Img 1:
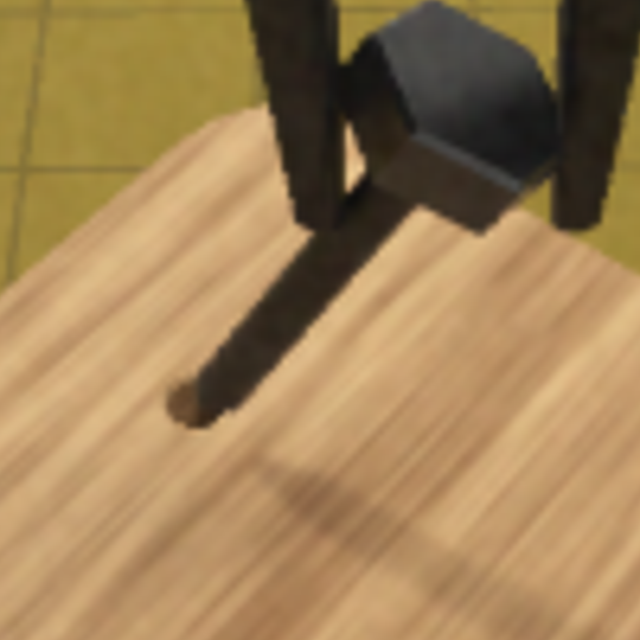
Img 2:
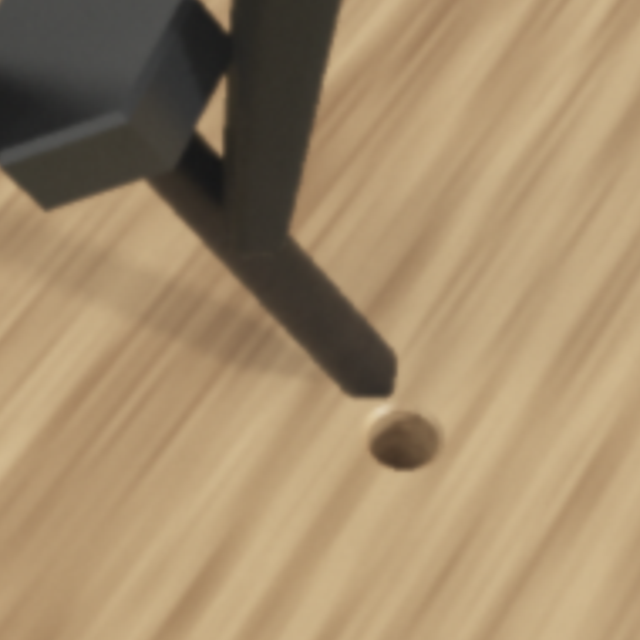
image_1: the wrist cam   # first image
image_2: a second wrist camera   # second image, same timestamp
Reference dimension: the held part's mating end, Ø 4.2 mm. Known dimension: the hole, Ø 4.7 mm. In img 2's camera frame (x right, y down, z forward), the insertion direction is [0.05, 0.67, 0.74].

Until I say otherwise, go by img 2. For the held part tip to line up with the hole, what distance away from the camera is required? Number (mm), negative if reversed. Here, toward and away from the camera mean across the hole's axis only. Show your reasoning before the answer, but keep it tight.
Img 2: bottom at (385, 389), hole at (402, 436)
Img 1: bottom at (205, 406), hole at (196, 402)
Let g be the gap along the axis, d the offset away from img 2's camera, and s the offset to the right in img 2
s ≈ -1.3 mm
In img 2 it looks 2.9 mm out along the axis: 0.57 g + 0.82 d + 0.01 s = 2.9
In img 1 it looks -0.4 mm out along the axis: 0.59 g - 0.76 d + 0.26 s = -0.4
Solving: g = 2.4 mm, d = 1.9 mm
Answer: -1.9
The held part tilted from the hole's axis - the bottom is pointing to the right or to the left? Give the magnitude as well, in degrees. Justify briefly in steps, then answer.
Bottom at (385, 389)
30 mm back along its center line: (150, 132)
If it were straight, that would be at (406, 67)
The difference has a component of 251.8 px to the left
At about 18.07 px/mm, that's 251.8 / 18.07 = 13.9 mm
Its upper end leans asin(13.9 / 30) = 28° that way, so its bottom points to the right
Answer: Right, 28°
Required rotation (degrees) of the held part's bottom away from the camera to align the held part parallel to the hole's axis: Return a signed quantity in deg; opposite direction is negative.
-6
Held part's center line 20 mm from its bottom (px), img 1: (331, 259)
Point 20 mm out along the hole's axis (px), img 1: (182, 232)
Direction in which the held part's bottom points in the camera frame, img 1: [-0.52, 0.61, 0.60]
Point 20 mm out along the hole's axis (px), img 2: (418, 239)
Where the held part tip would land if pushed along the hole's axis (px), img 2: (383, 410)
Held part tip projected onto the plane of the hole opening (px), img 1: (206, 424)
